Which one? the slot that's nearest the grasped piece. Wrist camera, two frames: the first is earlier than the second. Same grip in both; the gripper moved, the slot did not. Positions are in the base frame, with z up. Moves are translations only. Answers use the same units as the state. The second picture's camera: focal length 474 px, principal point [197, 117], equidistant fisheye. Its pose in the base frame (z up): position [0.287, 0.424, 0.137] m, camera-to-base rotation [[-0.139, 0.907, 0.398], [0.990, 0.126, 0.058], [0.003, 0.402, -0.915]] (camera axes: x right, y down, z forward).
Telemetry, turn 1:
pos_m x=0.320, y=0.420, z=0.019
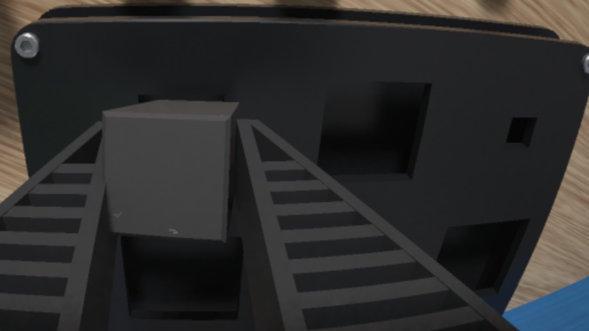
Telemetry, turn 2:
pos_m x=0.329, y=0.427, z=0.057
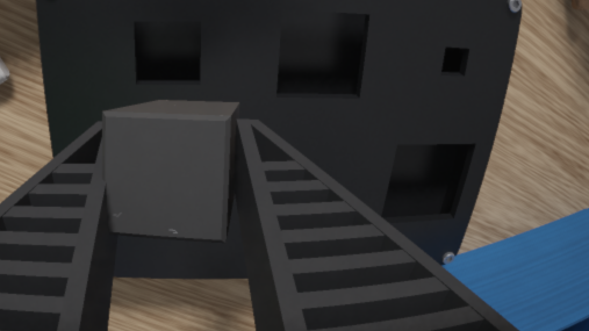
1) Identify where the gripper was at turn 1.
x=0.320, y=0.420, z=0.019
